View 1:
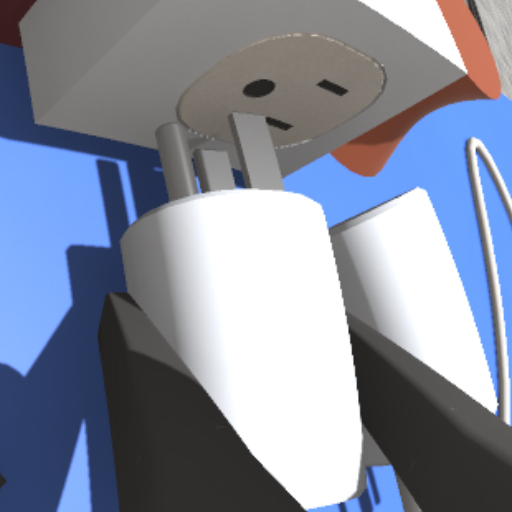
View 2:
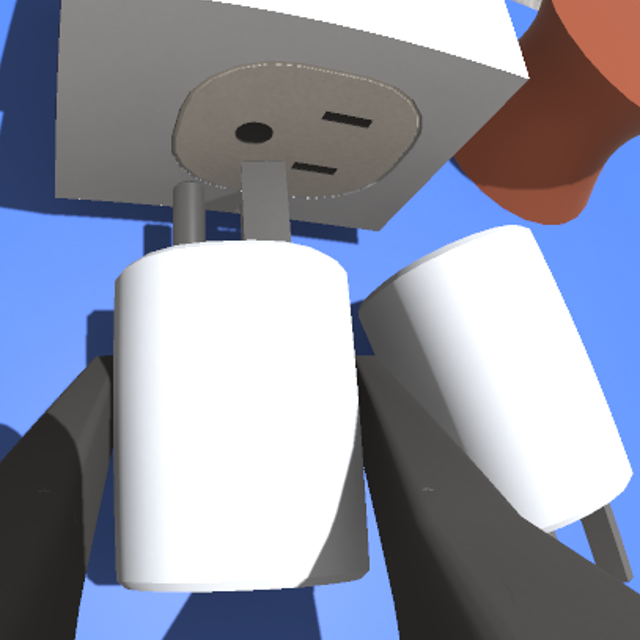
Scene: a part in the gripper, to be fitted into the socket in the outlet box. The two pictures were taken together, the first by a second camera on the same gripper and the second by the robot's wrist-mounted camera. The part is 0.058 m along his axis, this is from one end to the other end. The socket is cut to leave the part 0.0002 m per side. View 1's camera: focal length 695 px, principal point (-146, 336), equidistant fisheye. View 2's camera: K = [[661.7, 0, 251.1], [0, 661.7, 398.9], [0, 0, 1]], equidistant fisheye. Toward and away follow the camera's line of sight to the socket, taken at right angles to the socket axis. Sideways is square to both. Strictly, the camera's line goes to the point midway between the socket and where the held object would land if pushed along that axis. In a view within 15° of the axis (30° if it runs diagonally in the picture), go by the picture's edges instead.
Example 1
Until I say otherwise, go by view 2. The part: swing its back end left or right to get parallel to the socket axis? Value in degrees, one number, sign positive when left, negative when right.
1

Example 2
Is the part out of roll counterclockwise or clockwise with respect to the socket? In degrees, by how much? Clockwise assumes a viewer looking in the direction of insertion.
counterclockwise, 14 degrees

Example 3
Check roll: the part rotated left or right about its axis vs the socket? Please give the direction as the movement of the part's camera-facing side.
left

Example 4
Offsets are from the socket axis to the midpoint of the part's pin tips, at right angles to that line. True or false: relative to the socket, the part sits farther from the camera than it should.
True

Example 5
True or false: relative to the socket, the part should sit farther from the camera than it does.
False

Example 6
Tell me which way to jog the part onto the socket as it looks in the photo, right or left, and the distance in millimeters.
Right, 10 millimeters
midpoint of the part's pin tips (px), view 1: (200, 130)
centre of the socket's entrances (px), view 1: (284, 98)
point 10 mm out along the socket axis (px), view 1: (300, 157)
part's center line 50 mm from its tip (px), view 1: (256, 452)
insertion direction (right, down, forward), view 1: [-0.02, -0.97, 0.23]
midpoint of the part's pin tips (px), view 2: (227, 185)
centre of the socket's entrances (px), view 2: (295, 139)
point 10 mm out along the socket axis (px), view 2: (299, 201)
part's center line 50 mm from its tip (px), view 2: (240, 523)
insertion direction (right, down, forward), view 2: [-0.02, -0.97, 0.23]
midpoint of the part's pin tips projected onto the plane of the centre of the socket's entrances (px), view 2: (227, 183)
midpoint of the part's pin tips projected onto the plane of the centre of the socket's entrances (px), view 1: (199, 128)
